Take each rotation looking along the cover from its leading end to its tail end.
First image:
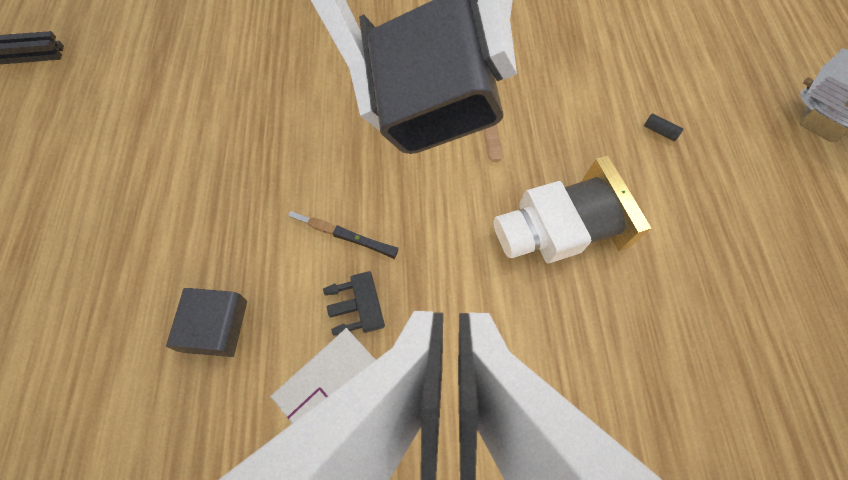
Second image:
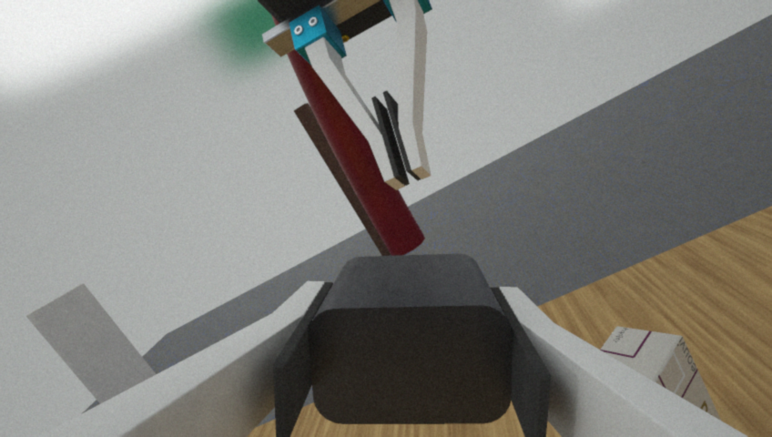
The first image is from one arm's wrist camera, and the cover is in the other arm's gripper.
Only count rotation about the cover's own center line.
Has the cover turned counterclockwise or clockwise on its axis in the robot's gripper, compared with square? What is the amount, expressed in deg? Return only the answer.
clockwise, 3°

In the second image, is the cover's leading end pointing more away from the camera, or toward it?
away
